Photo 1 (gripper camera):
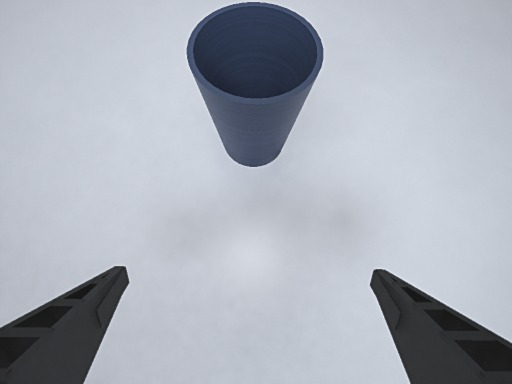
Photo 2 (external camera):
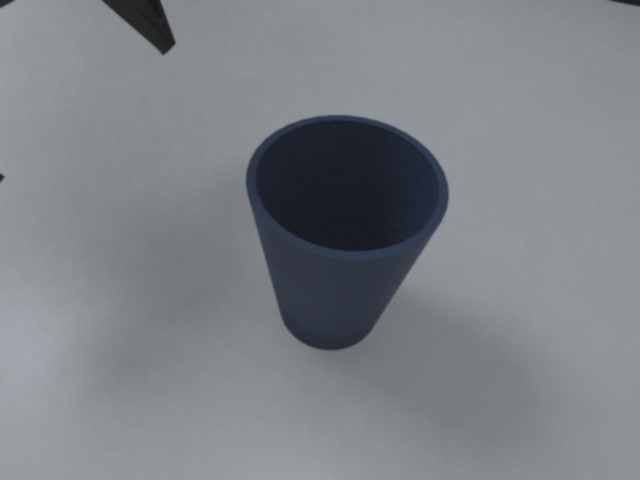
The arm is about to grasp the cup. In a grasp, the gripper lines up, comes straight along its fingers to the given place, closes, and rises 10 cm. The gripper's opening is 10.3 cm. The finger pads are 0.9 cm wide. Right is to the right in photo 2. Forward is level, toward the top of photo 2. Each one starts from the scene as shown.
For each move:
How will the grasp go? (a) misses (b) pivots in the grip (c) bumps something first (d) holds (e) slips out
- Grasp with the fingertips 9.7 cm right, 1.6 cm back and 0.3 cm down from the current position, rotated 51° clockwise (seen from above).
e
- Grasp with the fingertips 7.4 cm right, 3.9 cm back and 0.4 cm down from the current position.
e
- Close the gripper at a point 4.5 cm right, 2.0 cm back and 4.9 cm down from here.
a
